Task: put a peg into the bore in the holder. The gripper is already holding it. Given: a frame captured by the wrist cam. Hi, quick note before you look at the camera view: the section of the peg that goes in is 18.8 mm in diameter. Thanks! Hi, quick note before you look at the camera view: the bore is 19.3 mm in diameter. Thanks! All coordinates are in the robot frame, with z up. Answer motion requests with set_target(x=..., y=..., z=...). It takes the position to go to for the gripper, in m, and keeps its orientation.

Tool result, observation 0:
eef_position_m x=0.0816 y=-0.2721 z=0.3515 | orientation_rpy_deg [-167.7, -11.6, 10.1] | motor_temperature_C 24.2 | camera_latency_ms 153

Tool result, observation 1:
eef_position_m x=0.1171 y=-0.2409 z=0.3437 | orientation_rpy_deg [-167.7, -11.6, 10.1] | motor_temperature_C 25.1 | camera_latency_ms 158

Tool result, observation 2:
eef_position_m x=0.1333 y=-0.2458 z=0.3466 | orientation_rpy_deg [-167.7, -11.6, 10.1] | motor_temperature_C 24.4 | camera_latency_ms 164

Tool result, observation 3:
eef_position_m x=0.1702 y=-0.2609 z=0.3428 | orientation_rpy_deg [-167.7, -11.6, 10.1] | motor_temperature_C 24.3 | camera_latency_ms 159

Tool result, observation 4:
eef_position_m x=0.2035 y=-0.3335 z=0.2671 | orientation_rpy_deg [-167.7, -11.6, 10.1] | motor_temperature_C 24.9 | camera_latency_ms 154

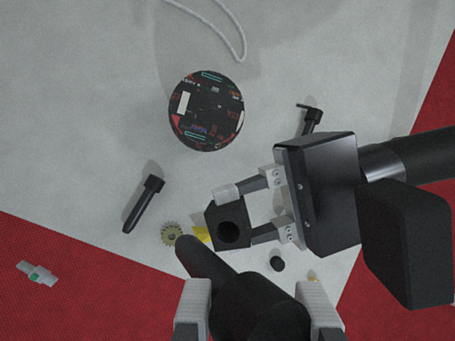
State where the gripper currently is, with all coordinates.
x=0.2035 y=-0.3335 z=0.2671

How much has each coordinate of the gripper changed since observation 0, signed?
x=0.1219 y=-0.0614 z=-0.0844

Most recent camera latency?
154 ms

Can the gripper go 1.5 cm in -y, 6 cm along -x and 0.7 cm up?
set_target(x=0.1435, y=-0.3485, z=0.2741)
